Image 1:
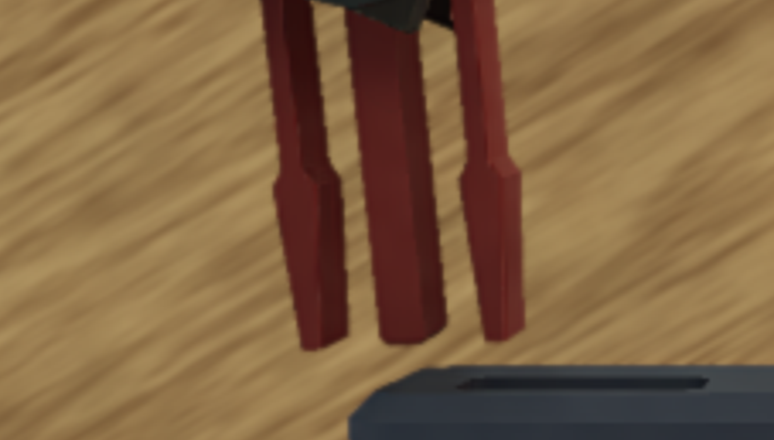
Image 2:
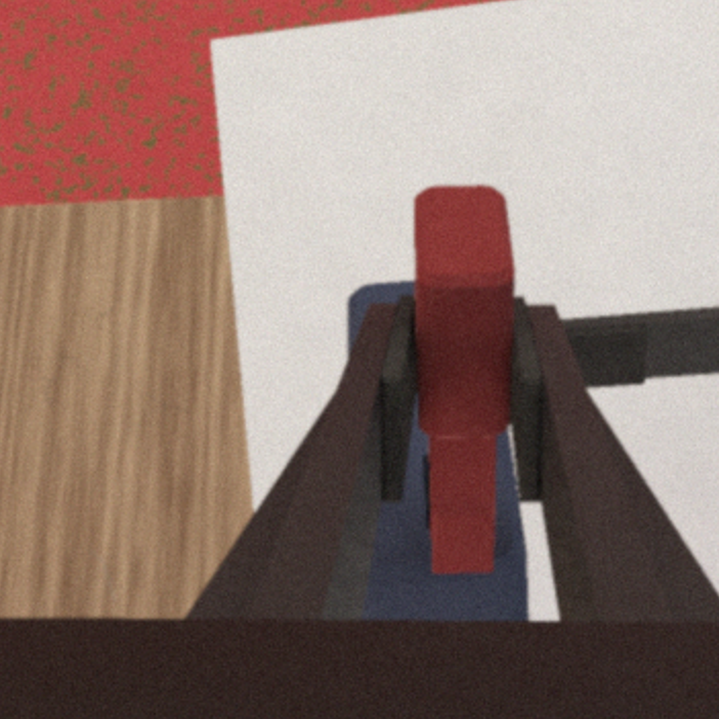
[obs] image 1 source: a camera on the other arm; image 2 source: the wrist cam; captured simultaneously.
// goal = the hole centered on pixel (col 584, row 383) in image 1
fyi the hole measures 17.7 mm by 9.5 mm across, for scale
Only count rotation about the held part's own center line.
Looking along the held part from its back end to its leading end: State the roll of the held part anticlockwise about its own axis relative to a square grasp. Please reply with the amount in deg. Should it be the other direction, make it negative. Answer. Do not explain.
2.6
